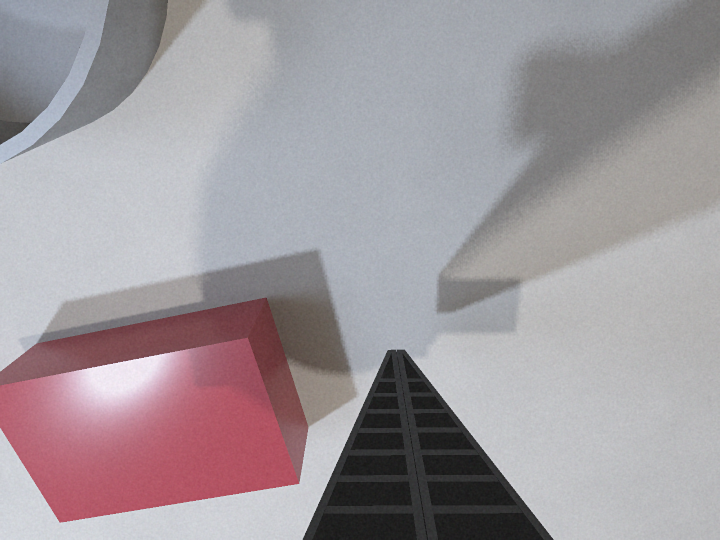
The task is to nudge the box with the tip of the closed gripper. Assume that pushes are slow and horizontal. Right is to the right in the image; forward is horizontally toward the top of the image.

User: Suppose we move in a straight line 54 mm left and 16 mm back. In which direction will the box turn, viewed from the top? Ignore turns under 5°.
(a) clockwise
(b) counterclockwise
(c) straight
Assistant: c

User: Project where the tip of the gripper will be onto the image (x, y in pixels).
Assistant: (243, 406)

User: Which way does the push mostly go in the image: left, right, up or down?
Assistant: left

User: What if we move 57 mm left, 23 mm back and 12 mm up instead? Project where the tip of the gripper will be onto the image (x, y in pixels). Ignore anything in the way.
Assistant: (228, 446)
